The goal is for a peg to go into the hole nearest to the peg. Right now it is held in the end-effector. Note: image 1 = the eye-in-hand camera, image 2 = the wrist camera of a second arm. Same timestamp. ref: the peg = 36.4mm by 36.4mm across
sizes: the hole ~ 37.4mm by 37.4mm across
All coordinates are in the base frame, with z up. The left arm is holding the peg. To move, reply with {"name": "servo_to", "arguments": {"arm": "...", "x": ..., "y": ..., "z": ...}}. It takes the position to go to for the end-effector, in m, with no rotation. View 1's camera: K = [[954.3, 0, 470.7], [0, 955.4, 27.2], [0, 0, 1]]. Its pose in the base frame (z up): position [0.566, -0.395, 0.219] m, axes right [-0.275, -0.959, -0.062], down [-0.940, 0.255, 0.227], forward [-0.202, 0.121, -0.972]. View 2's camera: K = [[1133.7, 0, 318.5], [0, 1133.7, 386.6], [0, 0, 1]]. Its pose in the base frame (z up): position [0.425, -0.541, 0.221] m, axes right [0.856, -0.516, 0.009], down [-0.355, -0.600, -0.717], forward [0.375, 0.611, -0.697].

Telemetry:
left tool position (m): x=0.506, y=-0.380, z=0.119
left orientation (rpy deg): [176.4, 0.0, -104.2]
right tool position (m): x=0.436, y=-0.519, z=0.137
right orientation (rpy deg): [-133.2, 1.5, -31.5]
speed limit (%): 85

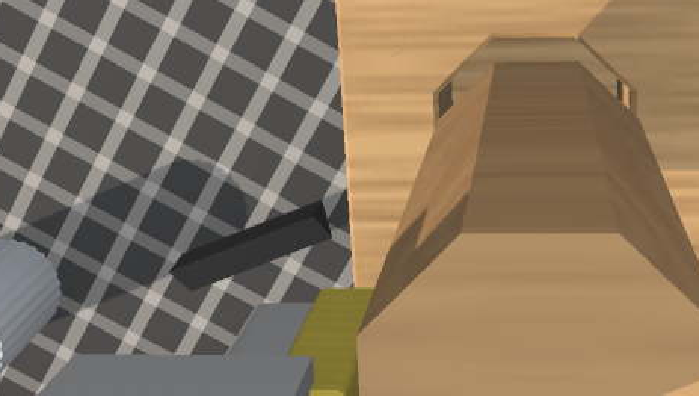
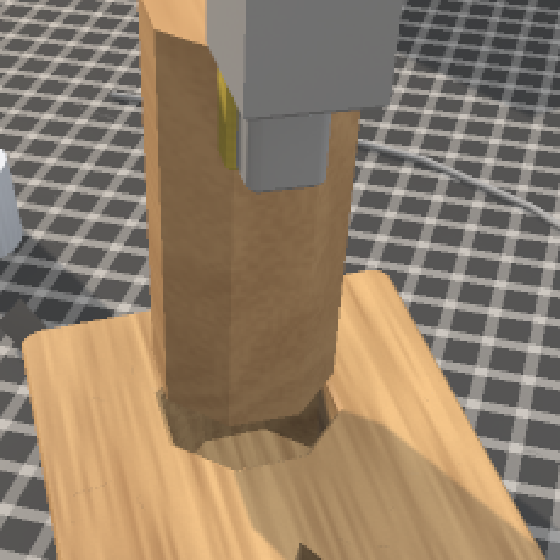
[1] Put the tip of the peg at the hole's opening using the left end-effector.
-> {"name": "servo_to", "arguments": {"arm": "left", "x": 0.507, "y": -0.380, "z": 0.106}}
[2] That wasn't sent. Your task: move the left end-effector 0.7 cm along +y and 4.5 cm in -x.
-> {"name": "servo_to", "arguments": {"arm": "left", "x": 0.461, "y": -0.373, "z": 0.119}}
